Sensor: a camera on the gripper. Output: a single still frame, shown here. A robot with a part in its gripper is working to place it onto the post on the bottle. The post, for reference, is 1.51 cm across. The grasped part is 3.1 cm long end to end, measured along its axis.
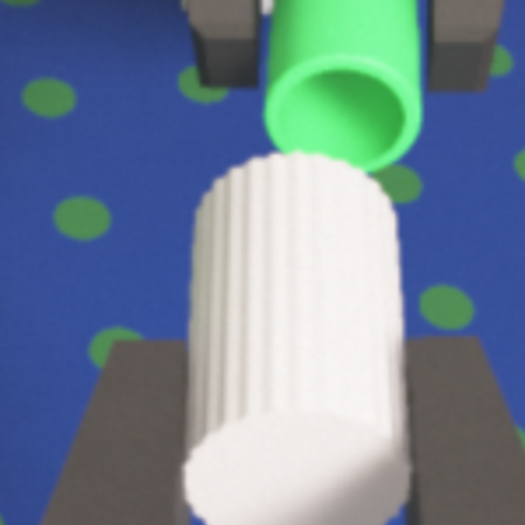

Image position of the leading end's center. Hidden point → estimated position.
[295, 229]
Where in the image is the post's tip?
[342, 119]
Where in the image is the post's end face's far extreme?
[339, 177]
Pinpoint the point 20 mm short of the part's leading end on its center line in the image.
[296, 383]
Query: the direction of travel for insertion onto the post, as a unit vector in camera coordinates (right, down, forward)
[0.01, -0.75, 0.66]
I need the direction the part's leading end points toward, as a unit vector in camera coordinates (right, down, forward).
[-0.02, -0.75, 0.66]
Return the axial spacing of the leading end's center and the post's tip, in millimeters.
8.3
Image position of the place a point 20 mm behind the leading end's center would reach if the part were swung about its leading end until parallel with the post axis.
[288, 383]
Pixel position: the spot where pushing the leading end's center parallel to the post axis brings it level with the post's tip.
[297, 172]
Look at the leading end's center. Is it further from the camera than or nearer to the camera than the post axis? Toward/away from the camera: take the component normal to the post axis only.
further
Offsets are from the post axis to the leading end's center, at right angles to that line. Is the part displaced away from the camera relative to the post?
Yes
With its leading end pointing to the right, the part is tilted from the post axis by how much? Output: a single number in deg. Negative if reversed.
-2
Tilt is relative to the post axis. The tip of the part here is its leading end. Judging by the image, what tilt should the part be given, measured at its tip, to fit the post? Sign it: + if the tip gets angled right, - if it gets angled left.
2°
